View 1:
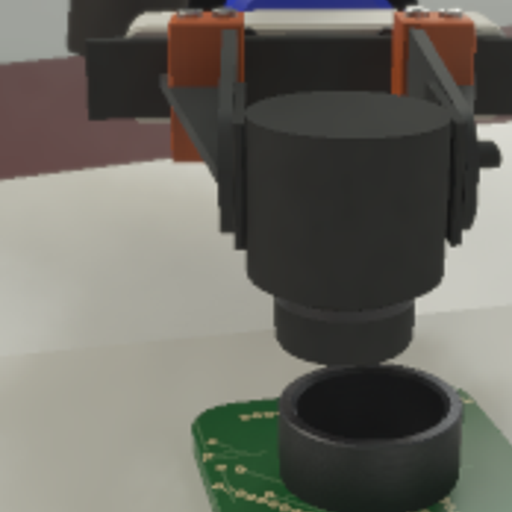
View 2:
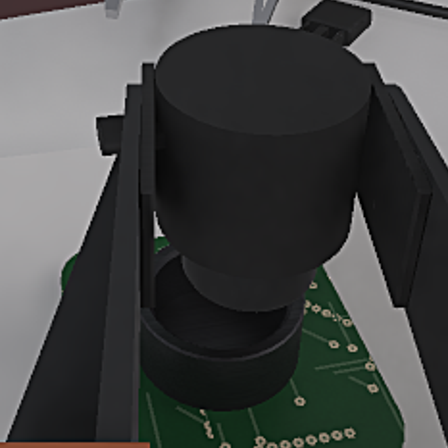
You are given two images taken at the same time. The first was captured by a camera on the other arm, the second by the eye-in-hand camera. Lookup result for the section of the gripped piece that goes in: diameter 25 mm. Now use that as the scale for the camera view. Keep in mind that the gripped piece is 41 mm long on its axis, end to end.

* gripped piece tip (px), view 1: [344, 338]
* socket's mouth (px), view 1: [370, 401]
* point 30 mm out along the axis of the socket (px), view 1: [374, 244]
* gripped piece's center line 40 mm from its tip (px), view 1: [348, 120]
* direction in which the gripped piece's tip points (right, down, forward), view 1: [-0.02, 0.93, 0.37]
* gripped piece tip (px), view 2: [248, 263]
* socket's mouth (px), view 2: [219, 291]
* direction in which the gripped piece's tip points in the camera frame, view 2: [0.00, 0.86, 0.51]
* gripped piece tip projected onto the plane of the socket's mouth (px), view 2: [245, 305]
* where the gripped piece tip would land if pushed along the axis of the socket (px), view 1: [343, 392]

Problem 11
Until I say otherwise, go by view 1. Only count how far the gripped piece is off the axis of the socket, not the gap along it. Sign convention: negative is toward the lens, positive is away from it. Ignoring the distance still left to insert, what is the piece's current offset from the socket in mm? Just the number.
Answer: 3.3

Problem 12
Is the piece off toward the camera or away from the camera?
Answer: away from the camera

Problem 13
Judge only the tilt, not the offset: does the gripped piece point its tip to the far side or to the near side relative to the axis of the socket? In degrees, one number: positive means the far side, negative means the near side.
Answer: 0
